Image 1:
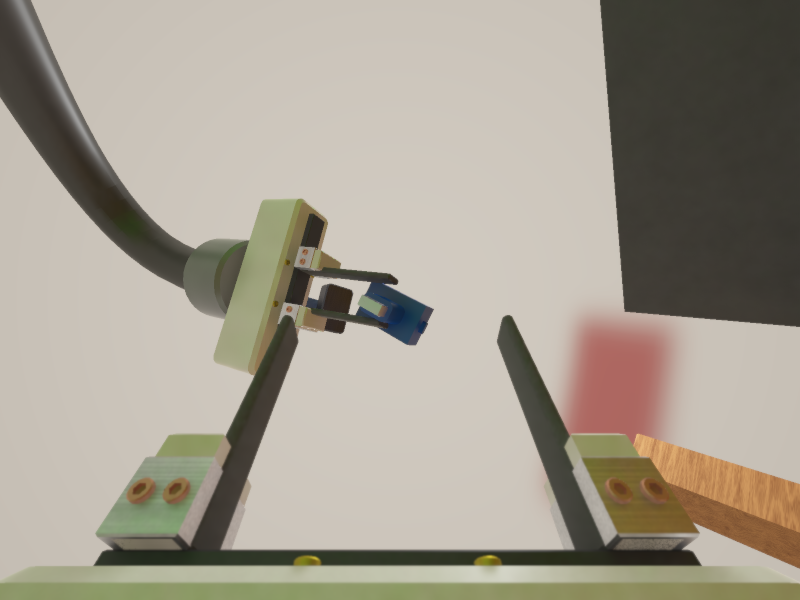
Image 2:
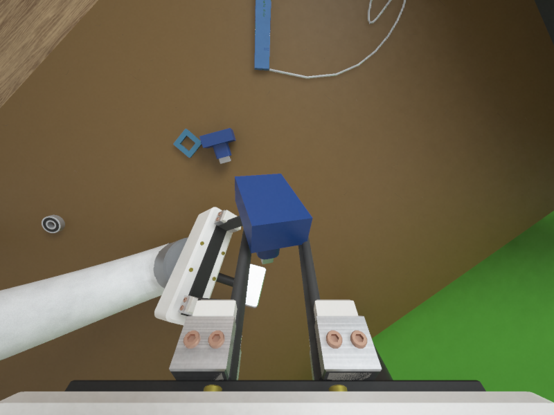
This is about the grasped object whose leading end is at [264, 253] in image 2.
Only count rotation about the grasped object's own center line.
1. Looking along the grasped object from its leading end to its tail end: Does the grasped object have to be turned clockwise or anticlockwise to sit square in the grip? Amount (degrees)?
anticlockwise, 17.7°
